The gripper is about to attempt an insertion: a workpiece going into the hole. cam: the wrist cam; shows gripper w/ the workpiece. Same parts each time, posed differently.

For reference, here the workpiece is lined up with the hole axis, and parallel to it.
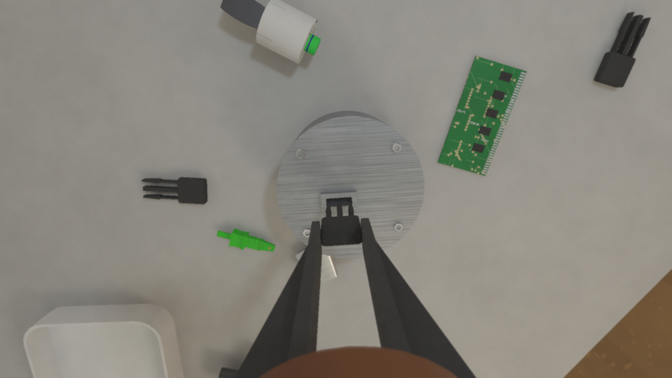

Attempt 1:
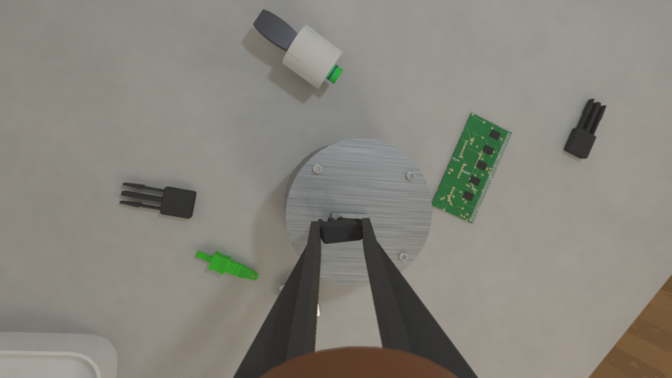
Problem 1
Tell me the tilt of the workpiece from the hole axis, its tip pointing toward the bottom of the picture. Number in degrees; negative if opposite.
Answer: 3
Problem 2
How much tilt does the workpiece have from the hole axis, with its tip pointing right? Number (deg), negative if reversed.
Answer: 1
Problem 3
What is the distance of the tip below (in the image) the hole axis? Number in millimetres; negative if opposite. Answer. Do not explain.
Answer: -1
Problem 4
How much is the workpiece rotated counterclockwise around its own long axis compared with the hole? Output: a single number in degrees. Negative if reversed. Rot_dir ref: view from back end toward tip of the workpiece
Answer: 9
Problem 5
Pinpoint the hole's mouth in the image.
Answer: [349, 222]
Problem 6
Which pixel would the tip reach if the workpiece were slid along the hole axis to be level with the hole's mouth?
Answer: [330, 221]
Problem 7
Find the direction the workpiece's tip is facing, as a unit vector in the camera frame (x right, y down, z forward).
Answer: [-0.14, -0.03, 0.99]
